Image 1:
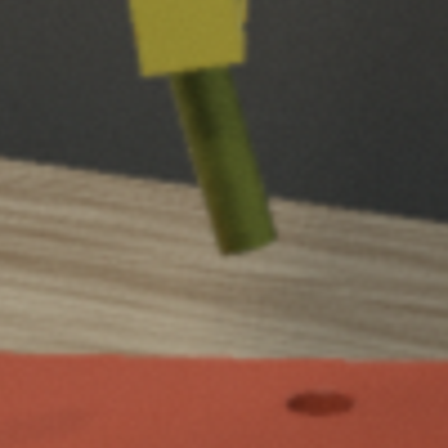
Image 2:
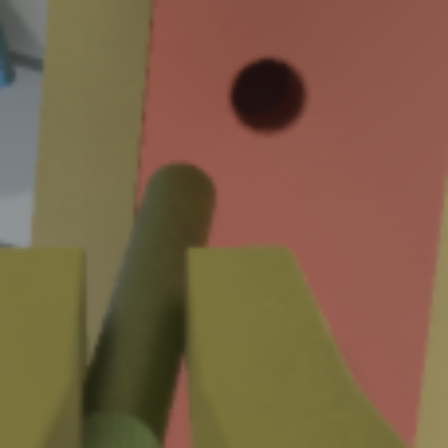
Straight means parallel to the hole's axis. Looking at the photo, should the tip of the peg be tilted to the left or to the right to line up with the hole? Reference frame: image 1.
To the left.
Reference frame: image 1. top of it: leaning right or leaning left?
left
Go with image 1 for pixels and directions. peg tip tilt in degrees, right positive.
15
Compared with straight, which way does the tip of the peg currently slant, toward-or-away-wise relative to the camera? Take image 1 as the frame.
Toward the camera
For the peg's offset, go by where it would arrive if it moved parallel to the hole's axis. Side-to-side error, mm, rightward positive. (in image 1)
-8.4 mm
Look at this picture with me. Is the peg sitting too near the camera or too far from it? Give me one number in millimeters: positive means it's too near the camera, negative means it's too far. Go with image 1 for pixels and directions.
-10.0 mm
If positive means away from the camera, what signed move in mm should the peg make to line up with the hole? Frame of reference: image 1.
-10.0 mm
